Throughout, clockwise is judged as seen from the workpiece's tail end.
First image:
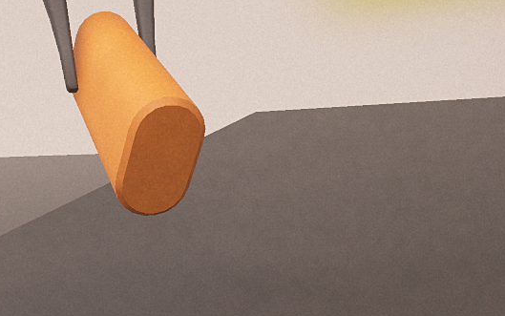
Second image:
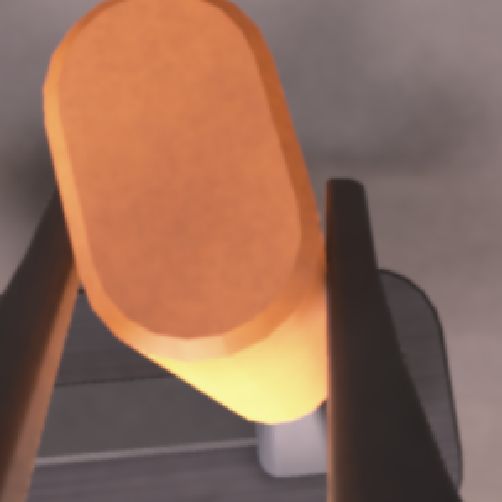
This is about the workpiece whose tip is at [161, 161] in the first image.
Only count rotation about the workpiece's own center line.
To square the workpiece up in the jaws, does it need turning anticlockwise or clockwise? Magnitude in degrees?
Clockwise, 18°
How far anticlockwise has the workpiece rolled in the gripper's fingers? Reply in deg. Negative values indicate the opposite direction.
18
